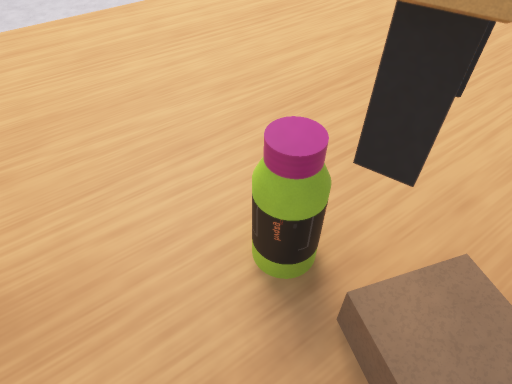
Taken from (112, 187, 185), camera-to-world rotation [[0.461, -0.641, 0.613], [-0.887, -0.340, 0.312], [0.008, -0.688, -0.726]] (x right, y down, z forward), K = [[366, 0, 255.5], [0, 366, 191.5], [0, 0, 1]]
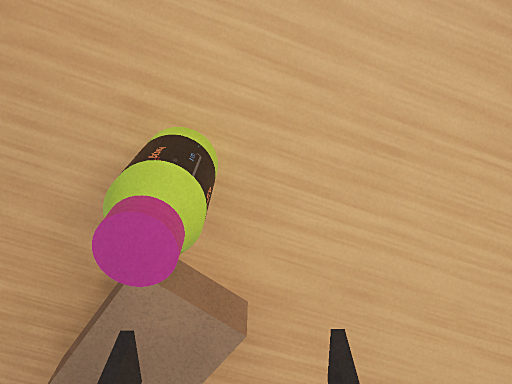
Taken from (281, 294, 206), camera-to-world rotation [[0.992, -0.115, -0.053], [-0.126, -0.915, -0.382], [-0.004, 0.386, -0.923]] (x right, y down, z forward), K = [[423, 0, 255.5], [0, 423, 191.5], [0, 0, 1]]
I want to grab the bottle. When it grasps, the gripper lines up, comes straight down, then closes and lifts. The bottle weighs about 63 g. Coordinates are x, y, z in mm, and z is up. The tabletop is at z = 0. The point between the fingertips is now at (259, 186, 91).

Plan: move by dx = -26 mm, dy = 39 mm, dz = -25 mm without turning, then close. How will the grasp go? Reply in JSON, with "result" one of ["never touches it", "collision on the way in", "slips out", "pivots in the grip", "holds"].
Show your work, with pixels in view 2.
Open fingertips: (63, 232) and (241, 231)
Their height above the table: 66 mm
Way in: clear.
The fingers overlap it by 22 mm from their tips.
Width at the pads: 32 mm
Once gripped, the pads press on it about 25° from head-on.
Weight: about 63 g
Center of mass: (165, 193), 4 mm horizontally from the middle of where it's gripped
The pads can hold that.
Answer: {"result": "holds"}
